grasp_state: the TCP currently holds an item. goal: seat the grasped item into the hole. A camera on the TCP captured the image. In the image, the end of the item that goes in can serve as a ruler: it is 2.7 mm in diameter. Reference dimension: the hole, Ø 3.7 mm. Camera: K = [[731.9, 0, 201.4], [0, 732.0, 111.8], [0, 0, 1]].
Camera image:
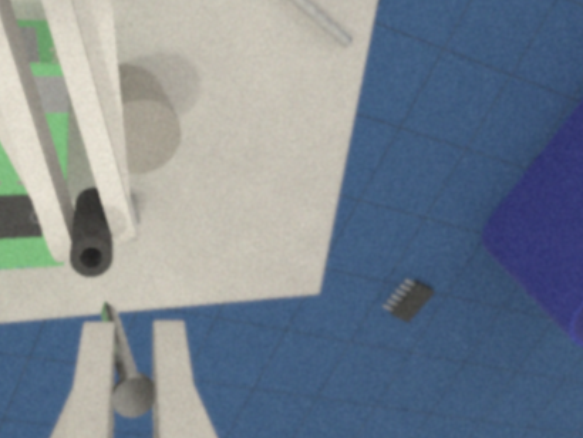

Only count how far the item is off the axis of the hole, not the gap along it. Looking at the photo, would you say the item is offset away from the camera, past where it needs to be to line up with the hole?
Yes
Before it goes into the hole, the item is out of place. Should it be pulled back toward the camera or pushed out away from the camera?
Pulled back
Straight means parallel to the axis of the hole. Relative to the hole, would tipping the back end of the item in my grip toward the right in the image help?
No
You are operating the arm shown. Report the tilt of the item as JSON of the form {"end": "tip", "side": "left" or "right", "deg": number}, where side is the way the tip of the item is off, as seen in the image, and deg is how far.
{"end": "tip", "side": "left", "deg": 8.3}
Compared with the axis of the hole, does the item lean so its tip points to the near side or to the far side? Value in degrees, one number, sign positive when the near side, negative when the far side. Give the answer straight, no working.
-0.8
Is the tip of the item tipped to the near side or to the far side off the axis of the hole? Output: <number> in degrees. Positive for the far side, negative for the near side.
0.8
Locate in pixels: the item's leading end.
x=105, y=301
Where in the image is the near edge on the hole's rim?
x=91, y=247
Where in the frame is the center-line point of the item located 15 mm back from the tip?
x=120, y=350
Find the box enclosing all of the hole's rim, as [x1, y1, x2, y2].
[80, 247, 102, 267]
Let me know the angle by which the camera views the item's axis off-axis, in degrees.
29.0
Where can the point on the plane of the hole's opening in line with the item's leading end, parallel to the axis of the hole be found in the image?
x=105, y=297
